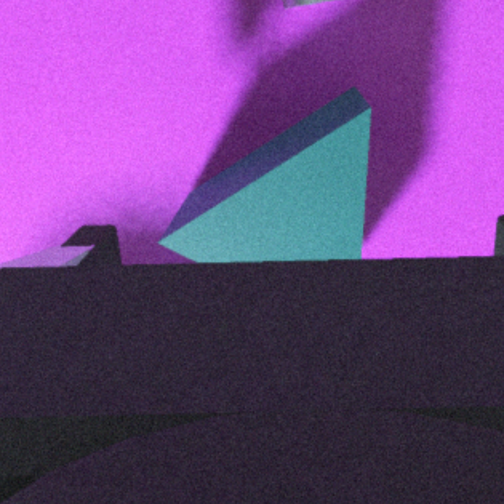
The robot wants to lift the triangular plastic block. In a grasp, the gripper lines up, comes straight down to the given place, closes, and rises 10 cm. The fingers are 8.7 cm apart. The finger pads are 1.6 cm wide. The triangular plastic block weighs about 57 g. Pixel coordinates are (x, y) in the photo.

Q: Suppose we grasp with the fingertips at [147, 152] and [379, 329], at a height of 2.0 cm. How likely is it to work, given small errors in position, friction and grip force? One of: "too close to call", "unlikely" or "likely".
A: likely
